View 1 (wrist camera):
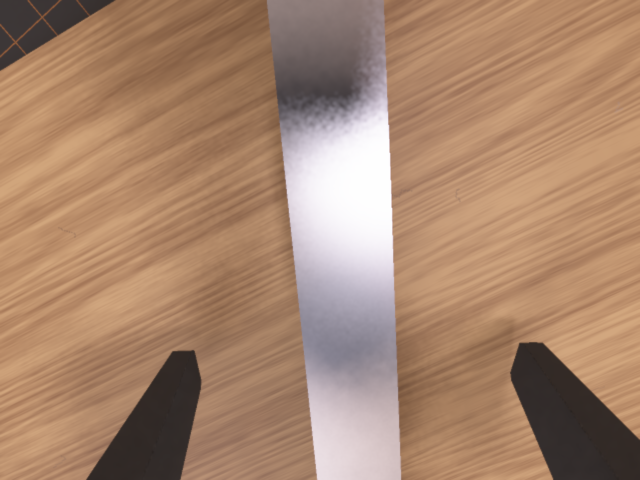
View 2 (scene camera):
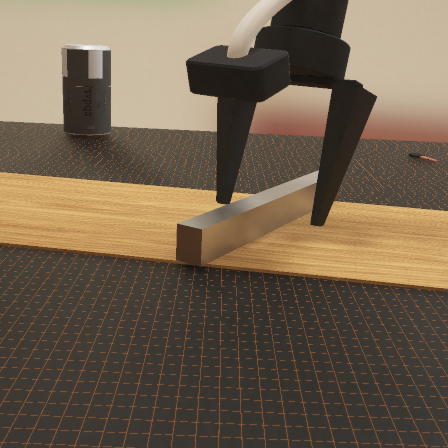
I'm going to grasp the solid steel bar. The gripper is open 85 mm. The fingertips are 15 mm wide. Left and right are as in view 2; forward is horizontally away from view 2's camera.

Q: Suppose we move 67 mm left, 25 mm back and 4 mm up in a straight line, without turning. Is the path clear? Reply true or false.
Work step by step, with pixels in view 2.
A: Path of the gripper's tip: (267, 214) to (183, 214)
Height above the table: 9 mm to 13 mm
After 50 mm, a finger hits the solid steel bar at (251, 223).
Answer: false
